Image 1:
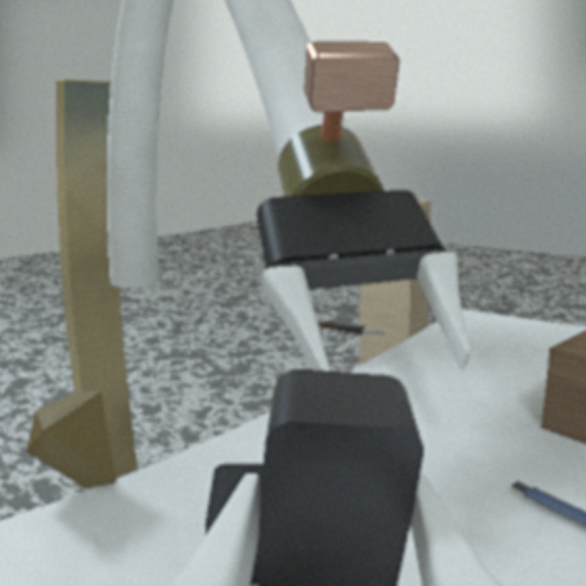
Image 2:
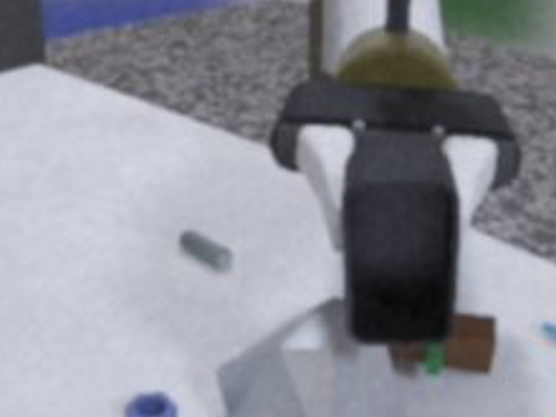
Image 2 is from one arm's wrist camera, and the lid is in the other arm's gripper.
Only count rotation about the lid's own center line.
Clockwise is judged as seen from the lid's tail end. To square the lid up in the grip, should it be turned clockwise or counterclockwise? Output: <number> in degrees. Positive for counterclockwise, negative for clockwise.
5
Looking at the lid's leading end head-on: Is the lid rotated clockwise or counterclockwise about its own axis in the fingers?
Counterclockwise
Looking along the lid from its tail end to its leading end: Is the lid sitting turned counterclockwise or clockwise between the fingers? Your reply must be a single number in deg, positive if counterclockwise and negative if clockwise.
-5
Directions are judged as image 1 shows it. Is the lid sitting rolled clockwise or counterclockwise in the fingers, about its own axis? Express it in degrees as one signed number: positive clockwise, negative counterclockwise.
5
